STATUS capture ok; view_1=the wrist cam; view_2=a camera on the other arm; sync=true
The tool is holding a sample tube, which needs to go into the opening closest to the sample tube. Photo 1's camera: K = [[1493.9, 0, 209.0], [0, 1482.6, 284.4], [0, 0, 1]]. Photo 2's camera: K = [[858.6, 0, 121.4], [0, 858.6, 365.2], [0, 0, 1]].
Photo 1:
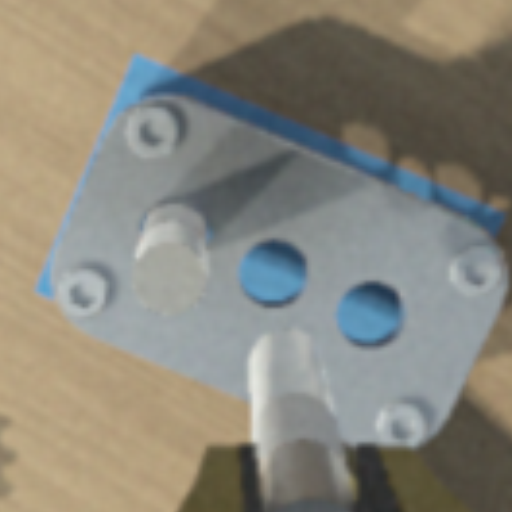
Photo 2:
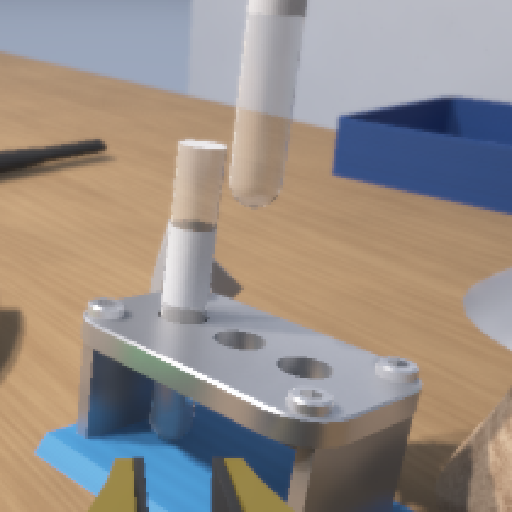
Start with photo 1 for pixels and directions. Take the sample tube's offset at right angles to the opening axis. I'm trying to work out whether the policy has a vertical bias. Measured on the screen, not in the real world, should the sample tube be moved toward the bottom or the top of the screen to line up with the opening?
Top
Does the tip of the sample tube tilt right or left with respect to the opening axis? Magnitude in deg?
Right, 1 degree
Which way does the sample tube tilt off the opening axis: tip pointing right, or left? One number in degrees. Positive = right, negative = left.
1
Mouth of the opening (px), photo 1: (273, 273)
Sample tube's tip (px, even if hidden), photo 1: (284, 355)
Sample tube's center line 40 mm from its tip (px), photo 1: (301, 477)
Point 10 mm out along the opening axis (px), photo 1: (277, 289)
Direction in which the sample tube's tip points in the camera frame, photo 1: [0.01, -0.23, 0.97]
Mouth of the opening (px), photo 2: (240, 340)
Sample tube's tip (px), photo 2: (252, 206)
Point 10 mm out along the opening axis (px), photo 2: (248, 283)
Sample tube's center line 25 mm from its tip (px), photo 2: (273, 34)
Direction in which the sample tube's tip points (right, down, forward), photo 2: [-0.06, 0.92, 0.40]
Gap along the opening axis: 24 mm
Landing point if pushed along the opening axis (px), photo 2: (232, 348)
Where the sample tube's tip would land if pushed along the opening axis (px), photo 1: (275, 310)
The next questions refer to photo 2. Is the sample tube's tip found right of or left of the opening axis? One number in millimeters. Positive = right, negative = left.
-1
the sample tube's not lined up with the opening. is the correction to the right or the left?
to the right
